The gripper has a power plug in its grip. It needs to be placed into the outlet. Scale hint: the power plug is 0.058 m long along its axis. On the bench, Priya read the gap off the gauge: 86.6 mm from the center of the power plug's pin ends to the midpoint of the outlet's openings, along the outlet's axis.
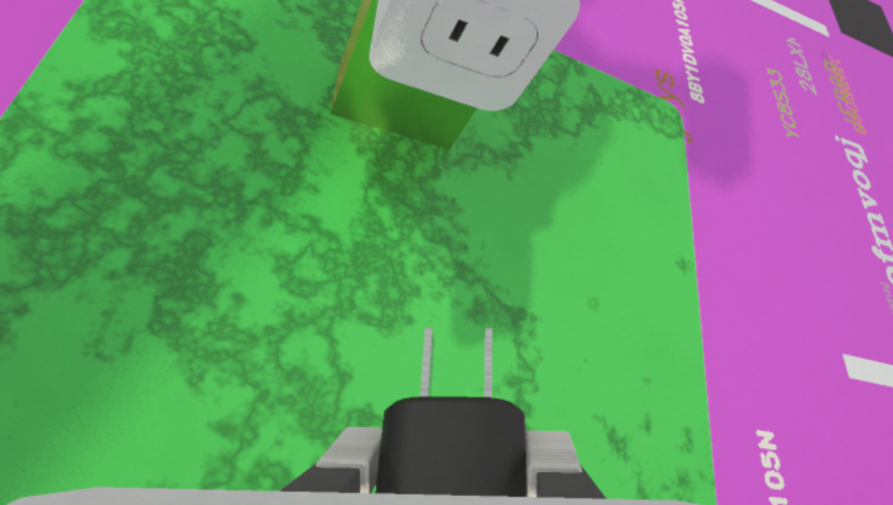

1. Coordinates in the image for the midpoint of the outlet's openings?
(478, 38)
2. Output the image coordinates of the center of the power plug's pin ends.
(459, 333)
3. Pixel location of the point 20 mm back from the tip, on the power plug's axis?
(455, 426)
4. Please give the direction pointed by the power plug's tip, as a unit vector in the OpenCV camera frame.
[0.01, -0.83, 0.55]
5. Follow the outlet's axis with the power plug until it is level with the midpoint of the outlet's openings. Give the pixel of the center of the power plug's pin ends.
(472, 48)
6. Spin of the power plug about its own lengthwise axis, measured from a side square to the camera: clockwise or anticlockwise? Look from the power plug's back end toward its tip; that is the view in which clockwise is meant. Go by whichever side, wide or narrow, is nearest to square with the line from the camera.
anticlockwise
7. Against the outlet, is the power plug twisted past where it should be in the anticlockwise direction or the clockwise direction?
anticlockwise
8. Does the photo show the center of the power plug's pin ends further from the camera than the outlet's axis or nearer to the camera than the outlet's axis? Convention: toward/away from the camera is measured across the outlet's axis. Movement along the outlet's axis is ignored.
further
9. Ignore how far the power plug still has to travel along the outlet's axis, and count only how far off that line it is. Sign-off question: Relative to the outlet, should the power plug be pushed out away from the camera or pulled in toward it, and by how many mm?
In toward the camera, 4 mm
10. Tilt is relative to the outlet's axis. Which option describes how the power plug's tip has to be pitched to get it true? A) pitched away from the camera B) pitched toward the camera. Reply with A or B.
B
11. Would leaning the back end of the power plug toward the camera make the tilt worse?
Yes
